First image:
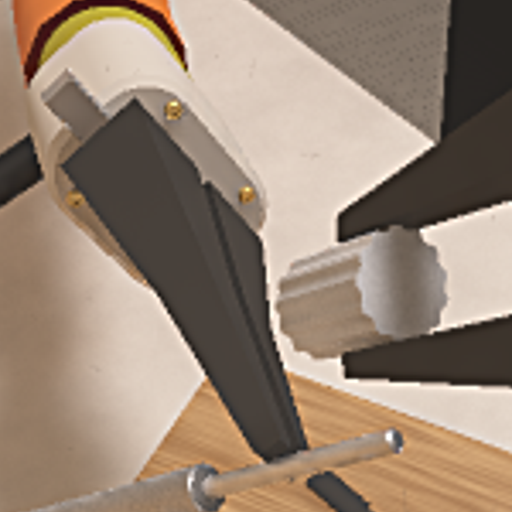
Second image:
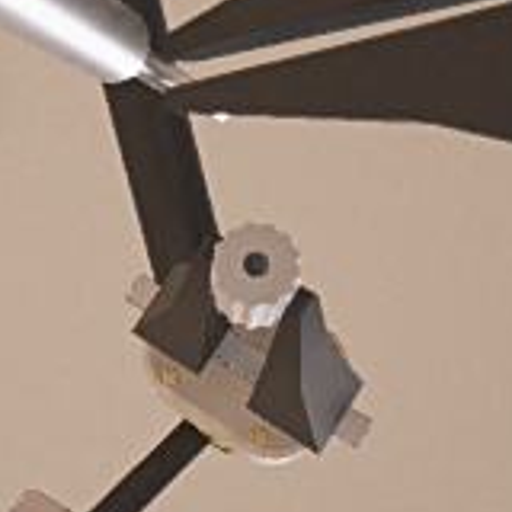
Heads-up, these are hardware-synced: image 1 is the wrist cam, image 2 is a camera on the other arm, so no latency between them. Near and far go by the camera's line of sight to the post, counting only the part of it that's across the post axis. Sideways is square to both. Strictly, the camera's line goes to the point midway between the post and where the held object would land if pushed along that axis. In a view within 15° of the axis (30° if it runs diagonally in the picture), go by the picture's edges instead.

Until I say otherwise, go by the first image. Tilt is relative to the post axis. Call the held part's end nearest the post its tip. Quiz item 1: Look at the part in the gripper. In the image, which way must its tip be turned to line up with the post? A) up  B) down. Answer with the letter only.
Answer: B
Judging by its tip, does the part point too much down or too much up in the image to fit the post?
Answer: up
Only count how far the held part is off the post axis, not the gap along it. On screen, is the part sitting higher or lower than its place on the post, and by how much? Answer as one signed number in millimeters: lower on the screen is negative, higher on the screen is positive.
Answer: +27 mm
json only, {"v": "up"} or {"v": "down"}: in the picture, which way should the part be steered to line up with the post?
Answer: {"v": "down"}
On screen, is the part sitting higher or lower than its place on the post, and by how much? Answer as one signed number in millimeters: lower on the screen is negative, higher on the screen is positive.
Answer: +27 mm
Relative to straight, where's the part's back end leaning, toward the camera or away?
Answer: It's leaning toward the camera.
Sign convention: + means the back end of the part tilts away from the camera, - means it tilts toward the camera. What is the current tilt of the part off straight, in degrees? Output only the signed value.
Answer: -20
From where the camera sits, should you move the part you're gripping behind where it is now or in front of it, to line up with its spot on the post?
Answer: Behind
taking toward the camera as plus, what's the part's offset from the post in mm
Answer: +18 mm
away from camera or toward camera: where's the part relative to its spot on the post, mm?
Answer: toward camera, 18 mm
